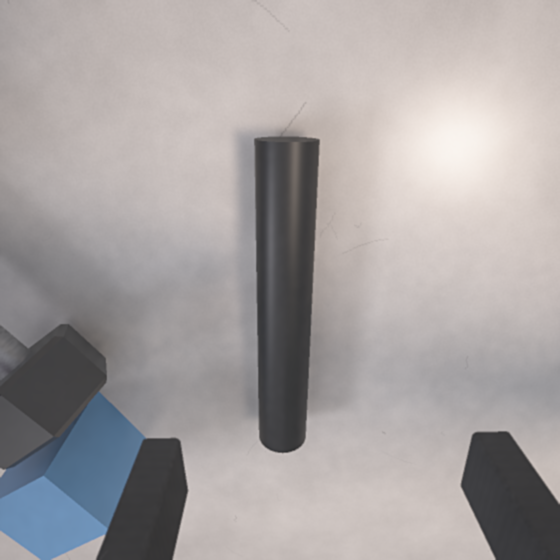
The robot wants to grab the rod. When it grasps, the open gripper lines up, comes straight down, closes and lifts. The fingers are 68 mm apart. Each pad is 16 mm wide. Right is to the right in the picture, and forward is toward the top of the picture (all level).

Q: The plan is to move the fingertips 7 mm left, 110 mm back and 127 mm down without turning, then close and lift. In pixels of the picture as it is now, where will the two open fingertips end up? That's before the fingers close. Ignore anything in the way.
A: [232, 426] and [338, 424]

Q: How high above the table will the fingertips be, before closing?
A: 9 mm

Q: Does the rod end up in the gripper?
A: Yes
